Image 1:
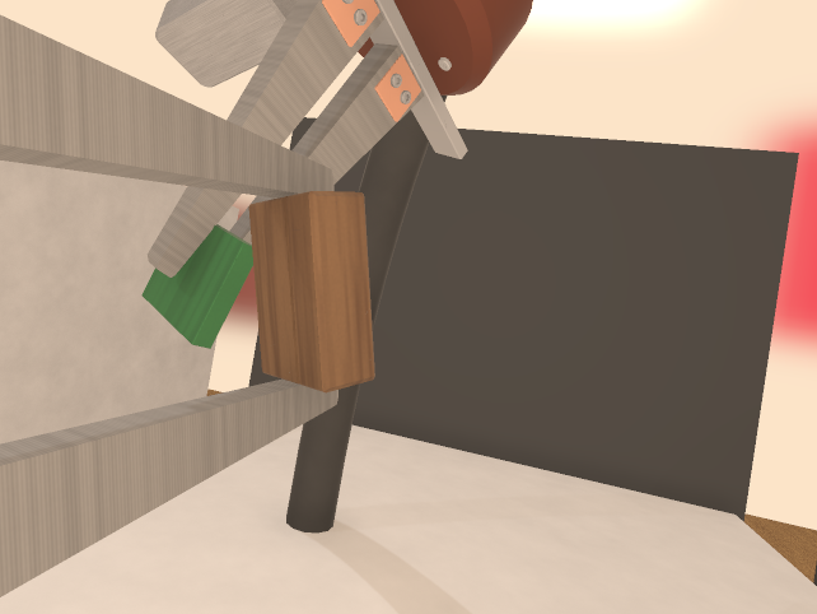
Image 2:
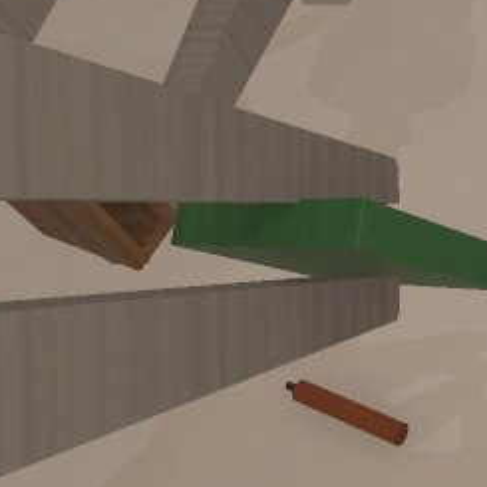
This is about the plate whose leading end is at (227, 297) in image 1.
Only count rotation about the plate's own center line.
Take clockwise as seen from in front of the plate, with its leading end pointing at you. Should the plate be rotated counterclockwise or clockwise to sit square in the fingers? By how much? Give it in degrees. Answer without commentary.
clockwise, 13.0°
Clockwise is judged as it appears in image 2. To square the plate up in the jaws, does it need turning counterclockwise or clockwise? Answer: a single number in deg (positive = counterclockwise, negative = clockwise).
13.0
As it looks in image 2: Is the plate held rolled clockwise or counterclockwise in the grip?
clockwise
